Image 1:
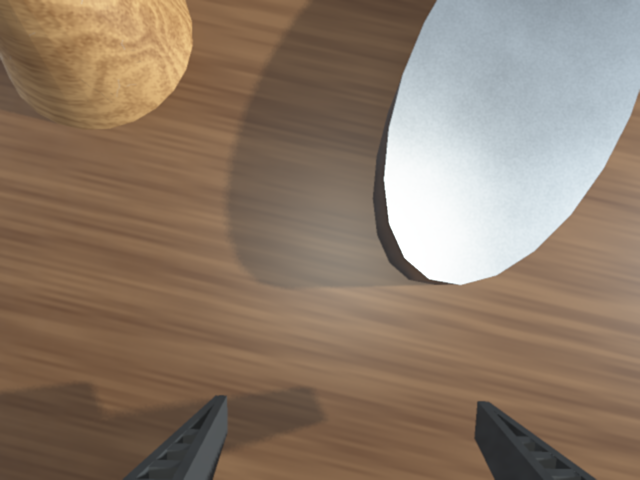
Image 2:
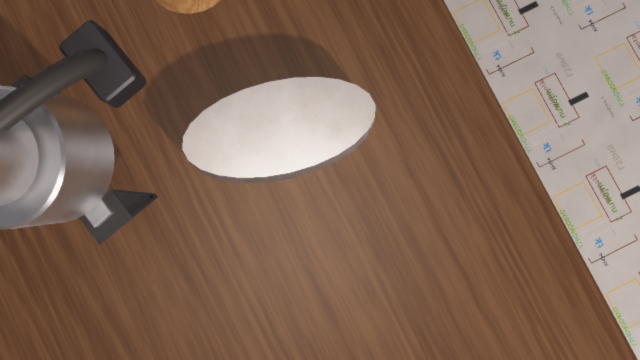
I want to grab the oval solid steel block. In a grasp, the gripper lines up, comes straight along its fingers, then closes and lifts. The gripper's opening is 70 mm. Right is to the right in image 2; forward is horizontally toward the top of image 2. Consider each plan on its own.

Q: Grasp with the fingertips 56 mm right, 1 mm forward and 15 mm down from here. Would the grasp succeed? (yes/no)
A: no

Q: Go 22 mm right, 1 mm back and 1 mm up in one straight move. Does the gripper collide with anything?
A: No.

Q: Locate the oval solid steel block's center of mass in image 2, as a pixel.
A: [280, 130]
